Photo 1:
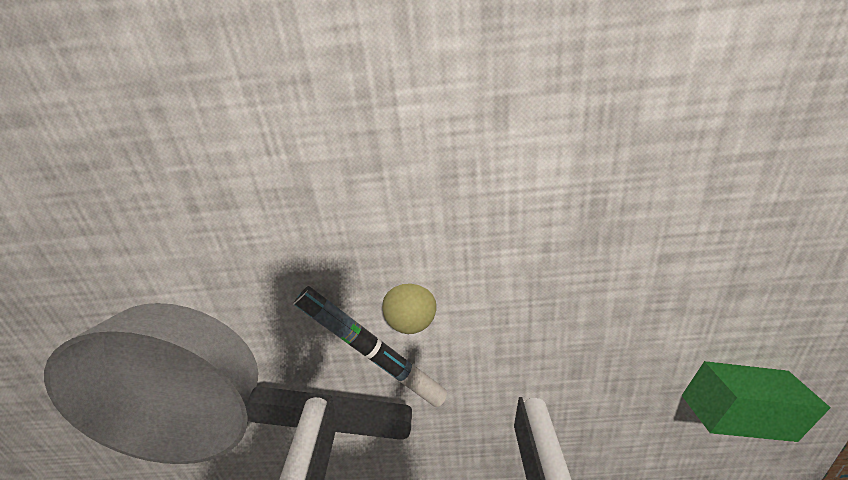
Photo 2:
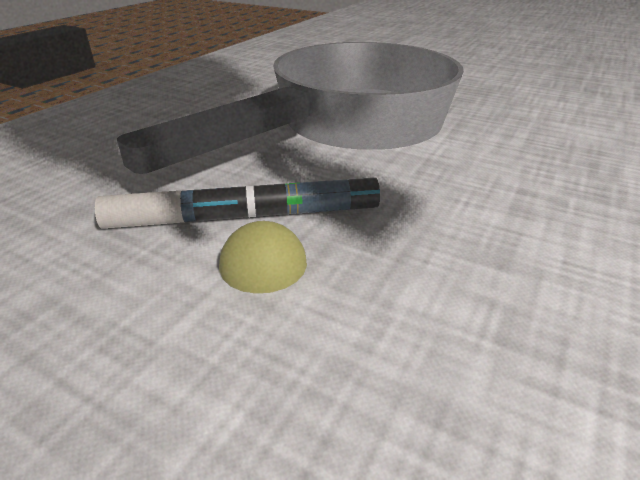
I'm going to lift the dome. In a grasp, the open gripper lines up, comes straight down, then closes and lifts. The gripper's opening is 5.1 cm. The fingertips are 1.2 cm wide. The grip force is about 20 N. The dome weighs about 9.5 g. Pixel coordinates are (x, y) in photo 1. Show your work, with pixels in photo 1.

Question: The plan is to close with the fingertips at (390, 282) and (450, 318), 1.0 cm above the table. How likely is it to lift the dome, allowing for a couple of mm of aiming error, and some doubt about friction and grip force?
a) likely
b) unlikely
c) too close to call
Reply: Way in: clear.
The fingers overlap it by 0.8 cm from their tips.
They meet a corner or a slope.
That's too steep for friction to hold.
Answer: b
